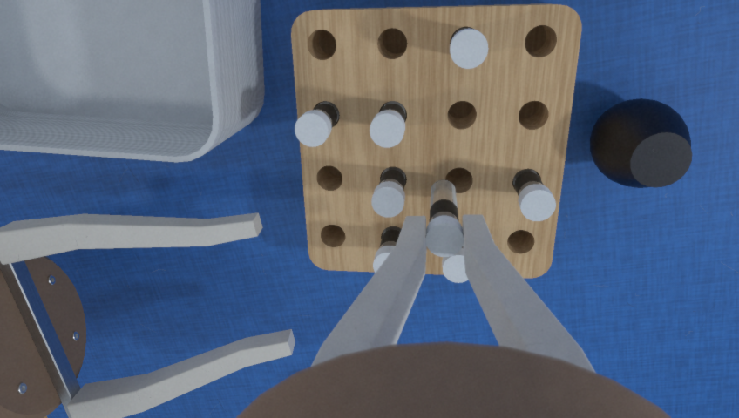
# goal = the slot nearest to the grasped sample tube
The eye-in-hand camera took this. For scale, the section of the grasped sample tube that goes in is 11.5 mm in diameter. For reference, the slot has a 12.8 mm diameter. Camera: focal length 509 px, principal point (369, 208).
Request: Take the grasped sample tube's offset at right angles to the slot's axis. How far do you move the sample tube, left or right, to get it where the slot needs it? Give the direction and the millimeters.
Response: 7.6 mm right
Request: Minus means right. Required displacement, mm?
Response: -7.6 mm
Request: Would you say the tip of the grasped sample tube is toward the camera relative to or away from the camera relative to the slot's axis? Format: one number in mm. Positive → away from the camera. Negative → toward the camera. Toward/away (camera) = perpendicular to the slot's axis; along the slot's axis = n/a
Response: 2.4
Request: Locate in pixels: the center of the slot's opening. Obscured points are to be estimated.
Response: (458, 180)
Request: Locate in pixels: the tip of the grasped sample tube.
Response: (443, 190)
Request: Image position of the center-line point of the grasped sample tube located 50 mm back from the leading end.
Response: (444, 237)
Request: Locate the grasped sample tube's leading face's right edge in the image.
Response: (454, 190)
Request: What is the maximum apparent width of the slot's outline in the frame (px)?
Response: 28 px
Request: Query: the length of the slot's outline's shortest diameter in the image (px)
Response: 26 px
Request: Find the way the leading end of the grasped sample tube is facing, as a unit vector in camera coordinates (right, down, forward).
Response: [0.12, -0.38, 0.92]
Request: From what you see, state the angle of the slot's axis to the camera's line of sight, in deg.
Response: 20°
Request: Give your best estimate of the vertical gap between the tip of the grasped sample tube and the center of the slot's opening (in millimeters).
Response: 5.6 mm
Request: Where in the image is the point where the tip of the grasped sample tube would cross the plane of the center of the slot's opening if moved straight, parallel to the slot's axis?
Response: (442, 186)
